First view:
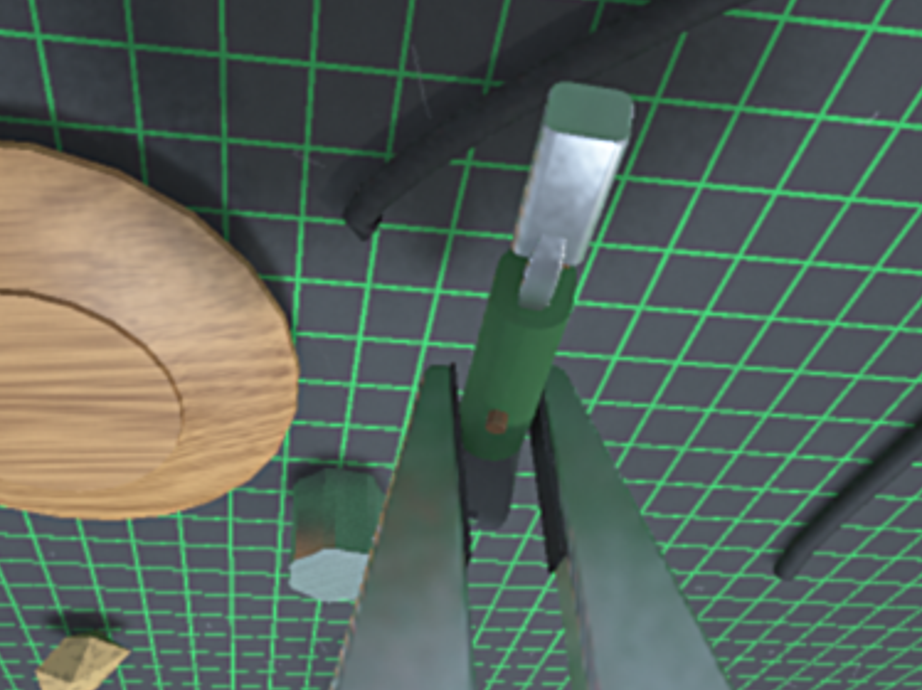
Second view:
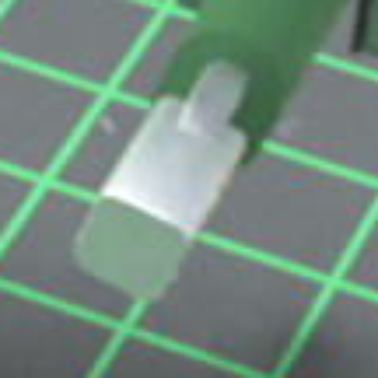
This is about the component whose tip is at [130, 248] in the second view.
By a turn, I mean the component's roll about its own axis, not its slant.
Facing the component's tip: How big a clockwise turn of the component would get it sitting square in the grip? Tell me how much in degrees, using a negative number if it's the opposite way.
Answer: -15

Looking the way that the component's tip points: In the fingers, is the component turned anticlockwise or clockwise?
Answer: anticlockwise

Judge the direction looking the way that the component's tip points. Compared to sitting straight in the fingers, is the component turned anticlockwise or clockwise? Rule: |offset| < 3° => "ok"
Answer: anticlockwise
